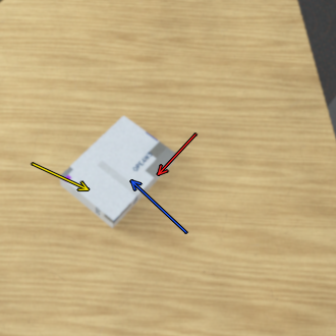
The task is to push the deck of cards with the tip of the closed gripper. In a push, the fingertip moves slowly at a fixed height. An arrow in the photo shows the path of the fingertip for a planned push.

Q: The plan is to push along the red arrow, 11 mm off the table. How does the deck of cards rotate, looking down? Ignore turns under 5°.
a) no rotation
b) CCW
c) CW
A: c
